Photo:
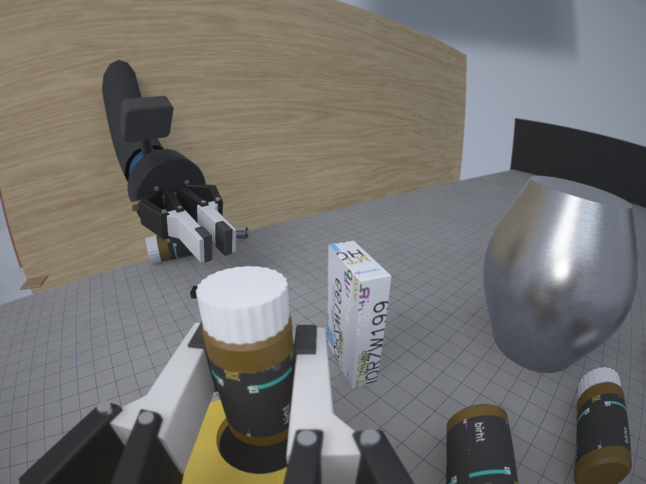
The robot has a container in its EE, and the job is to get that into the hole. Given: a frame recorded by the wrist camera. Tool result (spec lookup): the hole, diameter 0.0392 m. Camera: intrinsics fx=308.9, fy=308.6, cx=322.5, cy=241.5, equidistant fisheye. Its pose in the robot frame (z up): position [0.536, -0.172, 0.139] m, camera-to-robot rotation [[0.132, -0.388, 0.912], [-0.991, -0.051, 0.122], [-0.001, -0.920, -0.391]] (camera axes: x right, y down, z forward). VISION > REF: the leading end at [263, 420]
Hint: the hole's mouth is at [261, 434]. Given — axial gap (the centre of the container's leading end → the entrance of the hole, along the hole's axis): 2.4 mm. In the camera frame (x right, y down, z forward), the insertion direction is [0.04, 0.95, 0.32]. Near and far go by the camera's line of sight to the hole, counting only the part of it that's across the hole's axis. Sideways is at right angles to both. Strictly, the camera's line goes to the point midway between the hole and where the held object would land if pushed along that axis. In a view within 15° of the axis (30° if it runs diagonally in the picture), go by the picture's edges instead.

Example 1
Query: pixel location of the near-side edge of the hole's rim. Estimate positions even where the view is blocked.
[273, 472]

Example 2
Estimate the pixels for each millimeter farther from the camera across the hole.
1.8

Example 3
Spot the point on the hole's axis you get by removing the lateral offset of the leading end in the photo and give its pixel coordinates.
[260, 431]

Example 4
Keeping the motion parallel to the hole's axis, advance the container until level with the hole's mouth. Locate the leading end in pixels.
[264, 423]

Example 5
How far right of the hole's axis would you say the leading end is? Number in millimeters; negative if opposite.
2.6

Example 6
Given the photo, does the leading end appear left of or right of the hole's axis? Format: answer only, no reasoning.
right

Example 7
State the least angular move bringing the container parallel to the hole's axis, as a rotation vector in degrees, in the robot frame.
[-3, 0, 0]

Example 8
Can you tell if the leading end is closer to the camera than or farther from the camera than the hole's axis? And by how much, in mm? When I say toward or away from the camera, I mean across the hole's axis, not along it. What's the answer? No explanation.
6.0 mm farther

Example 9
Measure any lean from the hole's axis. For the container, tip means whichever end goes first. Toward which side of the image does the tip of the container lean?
Left

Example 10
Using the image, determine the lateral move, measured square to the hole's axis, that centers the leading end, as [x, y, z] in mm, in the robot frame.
[-6.5, -0.6, 0.5]

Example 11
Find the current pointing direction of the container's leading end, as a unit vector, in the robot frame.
[-0.06, -0.01, -1.00]

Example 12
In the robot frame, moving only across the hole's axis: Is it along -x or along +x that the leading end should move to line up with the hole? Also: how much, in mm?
6.5 mm -x

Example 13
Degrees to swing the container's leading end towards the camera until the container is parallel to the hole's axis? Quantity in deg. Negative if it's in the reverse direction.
1
